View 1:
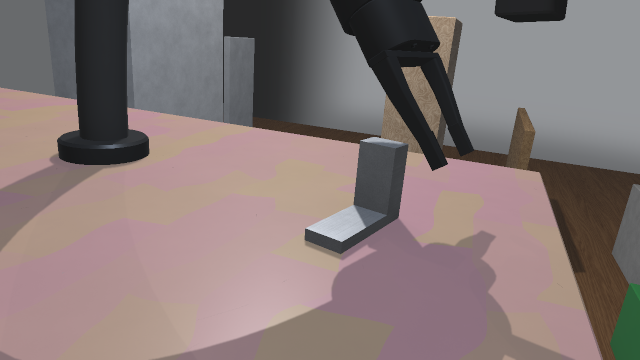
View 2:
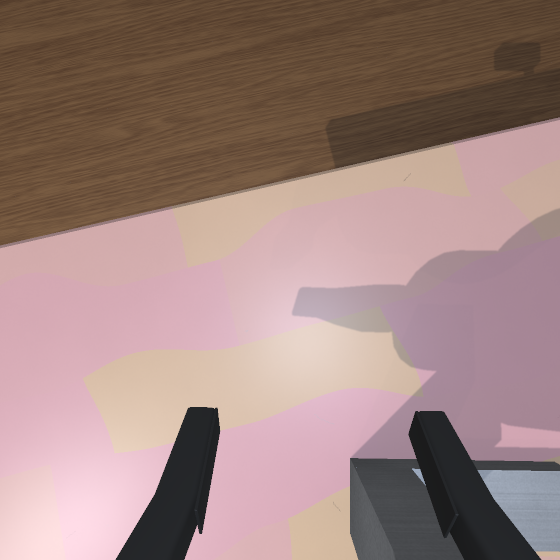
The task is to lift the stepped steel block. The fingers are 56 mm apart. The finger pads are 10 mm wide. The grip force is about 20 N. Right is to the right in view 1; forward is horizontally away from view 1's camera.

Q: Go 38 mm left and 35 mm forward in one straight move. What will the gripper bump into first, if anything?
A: The stepped steel block
